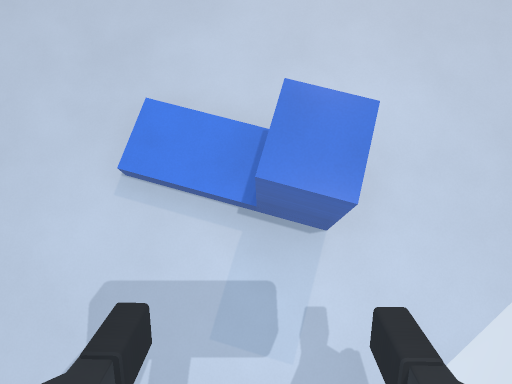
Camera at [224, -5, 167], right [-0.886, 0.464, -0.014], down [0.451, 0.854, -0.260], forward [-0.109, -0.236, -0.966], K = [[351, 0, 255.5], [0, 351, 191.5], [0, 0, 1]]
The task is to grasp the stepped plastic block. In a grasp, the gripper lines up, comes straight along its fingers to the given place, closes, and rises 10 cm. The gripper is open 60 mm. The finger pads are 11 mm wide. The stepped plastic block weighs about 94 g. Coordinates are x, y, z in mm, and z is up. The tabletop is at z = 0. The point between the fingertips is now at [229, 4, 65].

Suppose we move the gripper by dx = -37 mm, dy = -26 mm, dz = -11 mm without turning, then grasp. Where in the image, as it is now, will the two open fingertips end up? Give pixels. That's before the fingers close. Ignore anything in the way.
[232, 194] and [413, 196]

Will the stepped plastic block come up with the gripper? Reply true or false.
false
